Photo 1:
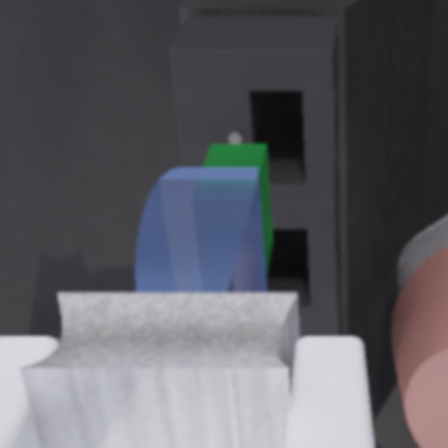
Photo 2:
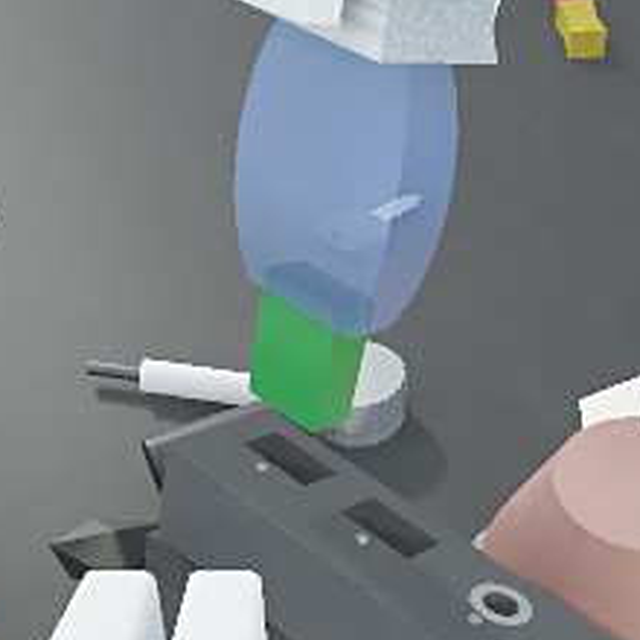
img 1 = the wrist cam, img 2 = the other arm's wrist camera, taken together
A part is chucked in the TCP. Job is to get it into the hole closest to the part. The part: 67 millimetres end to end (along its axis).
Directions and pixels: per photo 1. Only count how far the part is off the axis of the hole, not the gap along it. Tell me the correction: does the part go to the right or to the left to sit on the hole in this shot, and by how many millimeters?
To the right, 3 millimeters
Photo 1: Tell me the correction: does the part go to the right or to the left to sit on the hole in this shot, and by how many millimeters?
To the right, 3 millimeters
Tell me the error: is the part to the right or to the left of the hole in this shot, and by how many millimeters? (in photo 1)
To the left, 3 millimeters
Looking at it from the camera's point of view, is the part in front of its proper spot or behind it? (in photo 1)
behind
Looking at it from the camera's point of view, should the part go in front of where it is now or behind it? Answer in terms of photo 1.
front
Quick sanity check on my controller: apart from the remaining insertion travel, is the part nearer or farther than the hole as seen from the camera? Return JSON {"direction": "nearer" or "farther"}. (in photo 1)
{"direction": "farther"}
